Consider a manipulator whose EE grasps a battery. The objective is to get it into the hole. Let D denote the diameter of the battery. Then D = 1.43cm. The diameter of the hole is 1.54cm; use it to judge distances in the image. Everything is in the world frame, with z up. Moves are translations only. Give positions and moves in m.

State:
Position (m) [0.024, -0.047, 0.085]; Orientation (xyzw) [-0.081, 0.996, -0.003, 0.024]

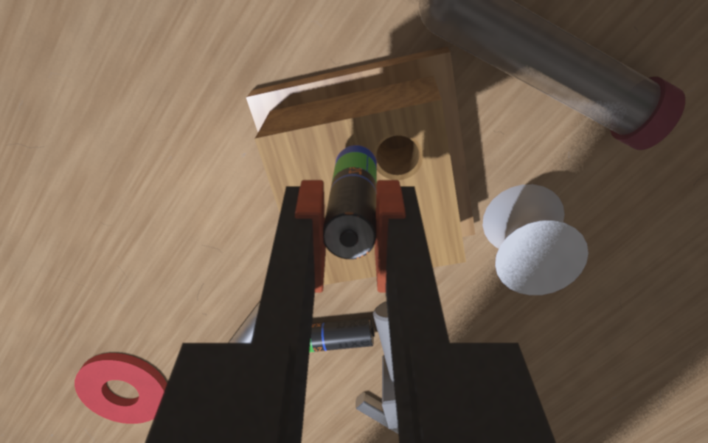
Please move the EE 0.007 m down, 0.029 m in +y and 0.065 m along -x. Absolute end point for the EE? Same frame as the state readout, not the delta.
[-0.041, -0.018, 0.078]

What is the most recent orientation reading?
[-0.081, 0.996, -0.003, 0.024]
